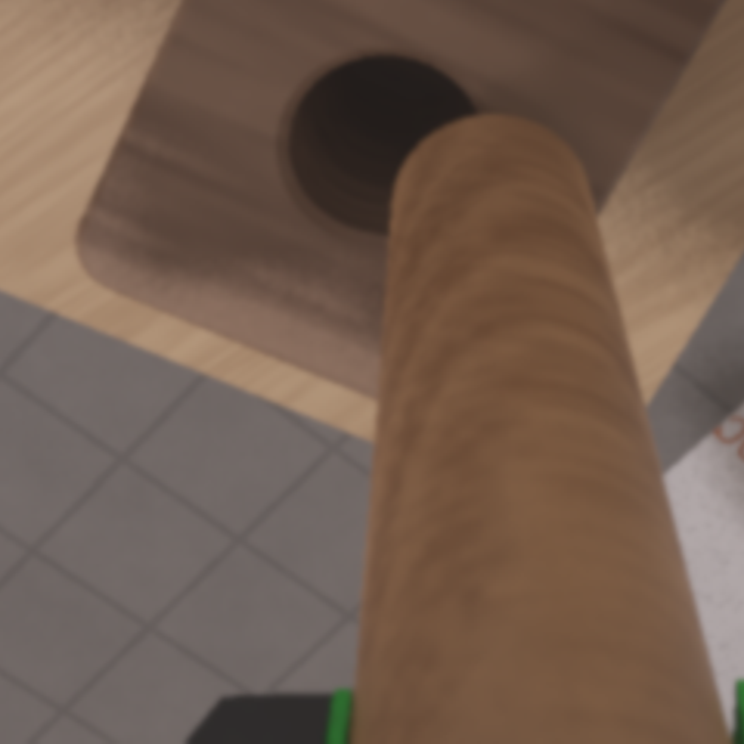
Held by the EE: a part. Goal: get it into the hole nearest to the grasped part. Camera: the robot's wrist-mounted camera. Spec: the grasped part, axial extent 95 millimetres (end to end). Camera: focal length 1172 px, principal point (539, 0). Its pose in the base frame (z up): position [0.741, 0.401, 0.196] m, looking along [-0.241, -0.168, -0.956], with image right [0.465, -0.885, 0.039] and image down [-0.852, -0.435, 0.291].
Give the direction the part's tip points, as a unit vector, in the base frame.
[0.00, 0.05, -1.00]
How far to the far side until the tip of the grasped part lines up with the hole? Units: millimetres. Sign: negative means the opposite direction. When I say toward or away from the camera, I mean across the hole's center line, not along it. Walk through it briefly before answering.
Tip at (491, 205), hole at (386, 151)
Gap along the axis ≈ 3.6 mm
Pushed straight in, it lands at (491, 191)
Its miss has a component of 30.2 px to the far side
Scale that way ≈ 7.75 px/mm
Offset = 30.2 / 7.75 = 3.9 mm
Final answer: -3.9
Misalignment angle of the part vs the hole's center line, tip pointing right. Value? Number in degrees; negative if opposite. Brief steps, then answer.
Tip at (491, 205)
50 mm back along its center line: (519, 523)
If it were straight, that would be at (491, 510)
The difference has a component of 29.2 px right
At about 13.24 px/mm, that's 29.2 / 13.24 = 2.2 mm
Its tail end leans asin(2.2 / 50) = 3° that way, so its tip points left
Final answer: -3
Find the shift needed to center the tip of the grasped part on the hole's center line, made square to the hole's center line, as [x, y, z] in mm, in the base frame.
[-1.0, 13.3, 0.0]
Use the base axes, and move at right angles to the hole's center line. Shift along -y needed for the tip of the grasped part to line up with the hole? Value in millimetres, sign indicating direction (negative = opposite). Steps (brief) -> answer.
Move right ≈ -12.8 mm, along [0.36, -0.93, 0.00]
Move to the far side ≈ -3.9 mm, along [-0.93, -0.36, 0.00]
y: -12.8 × -0.93 + -3.9 × -0.36 = 13.3 mm
Final answer: -13.3
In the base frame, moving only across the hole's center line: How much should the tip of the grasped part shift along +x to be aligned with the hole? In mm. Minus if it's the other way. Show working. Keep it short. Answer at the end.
Move right ≈ -12.8 mm, along [0.36, -0.93, 0.00]
Move to the far side ≈ -3.9 mm, along [-0.93, -0.36, 0.00]
x: -12.8 × 0.36 + -3.9 × -0.93 = -1.0 mm
Final answer: -1.0
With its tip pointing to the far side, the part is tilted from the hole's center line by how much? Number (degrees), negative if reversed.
-1
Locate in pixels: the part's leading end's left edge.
(393, 198)
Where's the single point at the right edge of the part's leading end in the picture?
(588, 211)
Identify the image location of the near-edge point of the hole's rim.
(394, 58)
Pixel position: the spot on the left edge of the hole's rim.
(286, 142)
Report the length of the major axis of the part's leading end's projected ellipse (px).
197 px
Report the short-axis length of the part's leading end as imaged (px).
174 px
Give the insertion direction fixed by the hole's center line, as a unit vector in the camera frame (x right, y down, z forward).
[-0.04, -0.29, 0.96]
